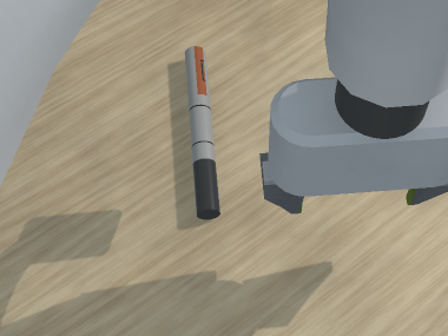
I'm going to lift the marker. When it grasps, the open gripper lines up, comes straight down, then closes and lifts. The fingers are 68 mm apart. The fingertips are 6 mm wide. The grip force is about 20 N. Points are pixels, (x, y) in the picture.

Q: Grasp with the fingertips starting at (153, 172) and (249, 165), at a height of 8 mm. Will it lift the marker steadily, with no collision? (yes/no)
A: yes
